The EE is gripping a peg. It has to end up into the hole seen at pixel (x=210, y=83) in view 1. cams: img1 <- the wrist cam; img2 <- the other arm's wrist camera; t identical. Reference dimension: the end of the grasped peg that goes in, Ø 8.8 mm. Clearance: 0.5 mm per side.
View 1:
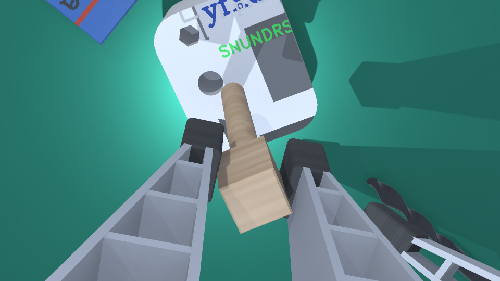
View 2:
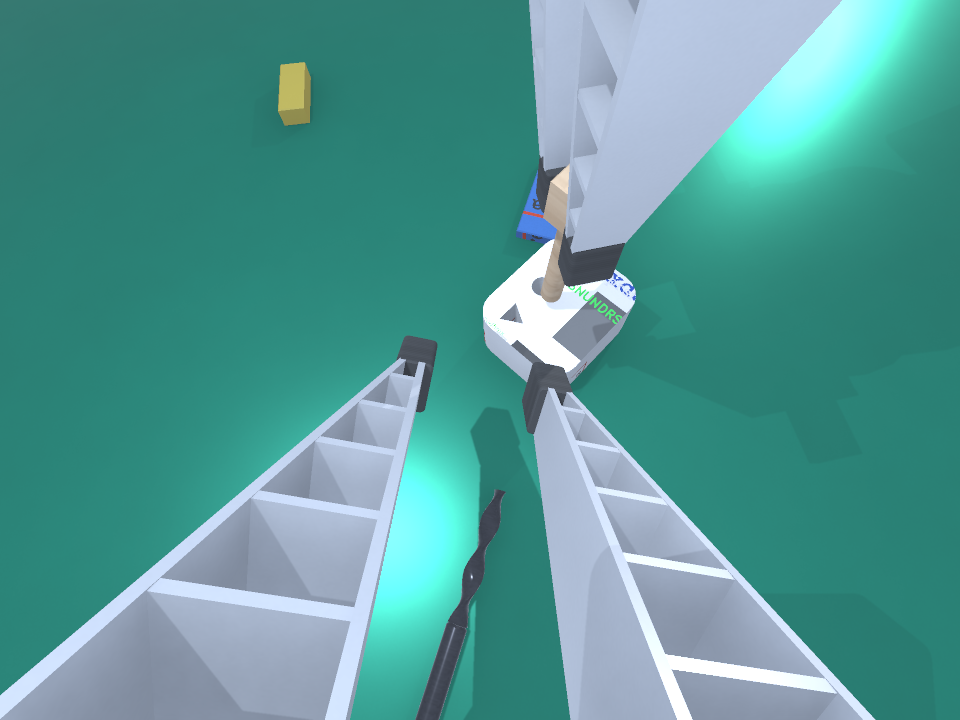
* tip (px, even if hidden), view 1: (232, 92)
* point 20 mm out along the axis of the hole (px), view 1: (207, 101)
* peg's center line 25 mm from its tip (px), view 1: (238, 118)
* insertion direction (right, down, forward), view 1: [-0.01, -0.41, 0.91]
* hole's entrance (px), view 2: (542, 286)
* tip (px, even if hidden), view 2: (550, 294)
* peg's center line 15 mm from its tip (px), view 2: (555, 278)
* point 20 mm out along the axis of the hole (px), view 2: (546, 261)
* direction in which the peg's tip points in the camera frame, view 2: [0.00, 0.29, 0.96]
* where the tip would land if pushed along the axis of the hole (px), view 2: (548, 302)
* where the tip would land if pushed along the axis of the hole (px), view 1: (233, 86)
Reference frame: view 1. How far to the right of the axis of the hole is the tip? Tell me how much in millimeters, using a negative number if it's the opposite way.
9
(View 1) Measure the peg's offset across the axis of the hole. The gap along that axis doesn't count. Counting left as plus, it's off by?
-9 mm
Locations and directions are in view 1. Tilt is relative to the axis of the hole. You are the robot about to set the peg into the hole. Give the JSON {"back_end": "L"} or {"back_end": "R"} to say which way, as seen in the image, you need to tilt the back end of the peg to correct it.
{"back_end": "L"}
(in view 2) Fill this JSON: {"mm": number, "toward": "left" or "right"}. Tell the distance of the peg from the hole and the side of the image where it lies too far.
{"mm": 4, "toward": "right"}
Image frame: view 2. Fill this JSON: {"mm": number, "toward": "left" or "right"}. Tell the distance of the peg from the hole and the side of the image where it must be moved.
{"mm": 4, "toward": "left"}
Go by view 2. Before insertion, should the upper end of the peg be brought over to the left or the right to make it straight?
left
